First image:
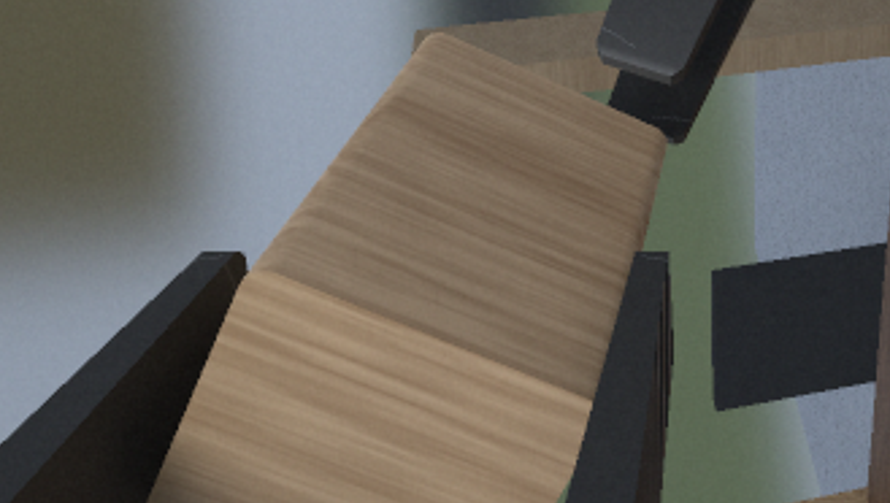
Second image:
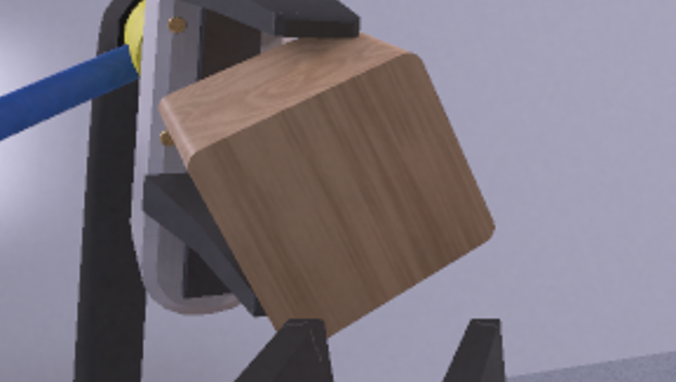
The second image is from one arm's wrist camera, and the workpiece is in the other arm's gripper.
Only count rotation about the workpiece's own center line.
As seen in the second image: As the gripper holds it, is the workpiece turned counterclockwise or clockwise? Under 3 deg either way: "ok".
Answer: counterclockwise
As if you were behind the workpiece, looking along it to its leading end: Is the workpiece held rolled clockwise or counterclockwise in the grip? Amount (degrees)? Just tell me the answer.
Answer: 28 deg clockwise
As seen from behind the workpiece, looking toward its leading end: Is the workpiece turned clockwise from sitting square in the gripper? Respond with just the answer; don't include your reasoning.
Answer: yes
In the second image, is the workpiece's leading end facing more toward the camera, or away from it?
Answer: toward
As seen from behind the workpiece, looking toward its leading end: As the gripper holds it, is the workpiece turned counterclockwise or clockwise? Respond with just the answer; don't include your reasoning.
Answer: clockwise
